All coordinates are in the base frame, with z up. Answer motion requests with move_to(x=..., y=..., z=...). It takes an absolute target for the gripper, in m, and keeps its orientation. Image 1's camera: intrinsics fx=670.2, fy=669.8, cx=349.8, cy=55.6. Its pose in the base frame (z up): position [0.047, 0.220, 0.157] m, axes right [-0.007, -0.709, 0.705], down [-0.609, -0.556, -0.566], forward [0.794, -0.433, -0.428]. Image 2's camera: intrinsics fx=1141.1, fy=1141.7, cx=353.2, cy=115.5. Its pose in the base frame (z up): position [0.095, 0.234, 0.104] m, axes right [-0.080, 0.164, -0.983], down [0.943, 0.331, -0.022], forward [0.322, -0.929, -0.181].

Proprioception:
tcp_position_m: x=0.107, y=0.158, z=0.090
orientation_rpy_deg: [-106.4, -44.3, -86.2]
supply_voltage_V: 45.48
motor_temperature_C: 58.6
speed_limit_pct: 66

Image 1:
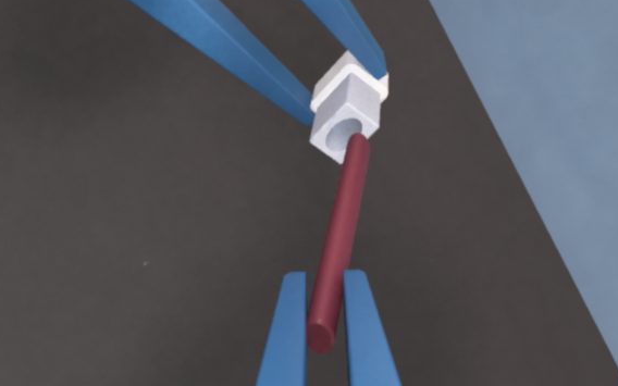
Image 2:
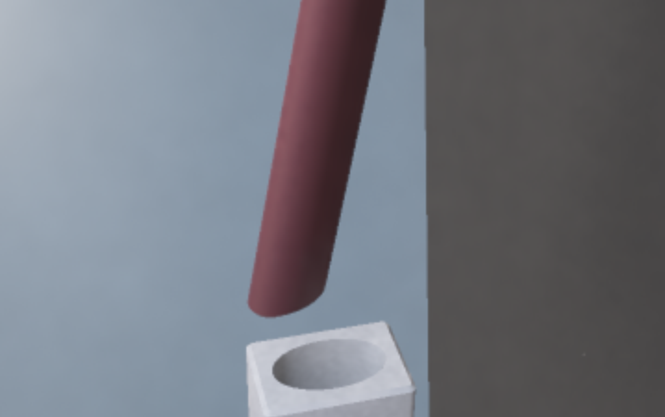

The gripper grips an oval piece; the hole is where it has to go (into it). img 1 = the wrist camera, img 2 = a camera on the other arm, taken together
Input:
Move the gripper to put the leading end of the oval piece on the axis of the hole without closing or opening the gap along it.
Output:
move_to(x=0.107, y=0.159, z=0.087)
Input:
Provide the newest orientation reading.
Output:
[-106.4, -44.3, -86.2]
